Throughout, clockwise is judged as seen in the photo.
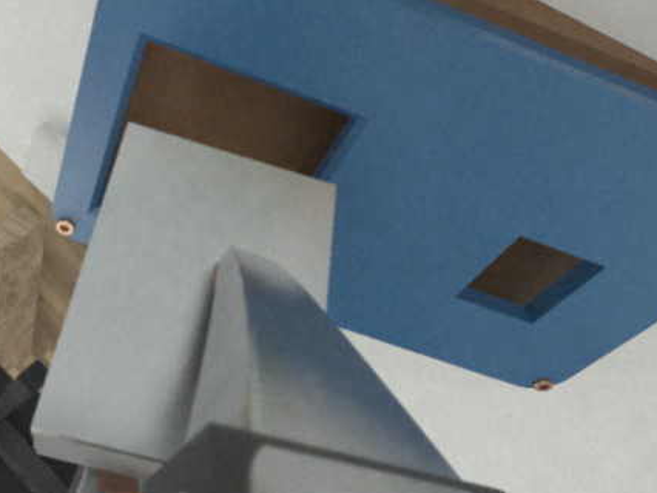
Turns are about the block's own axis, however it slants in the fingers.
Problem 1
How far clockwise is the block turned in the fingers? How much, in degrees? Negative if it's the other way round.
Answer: -11
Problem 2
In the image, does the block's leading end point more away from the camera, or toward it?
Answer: away
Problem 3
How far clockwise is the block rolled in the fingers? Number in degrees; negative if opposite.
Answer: -11
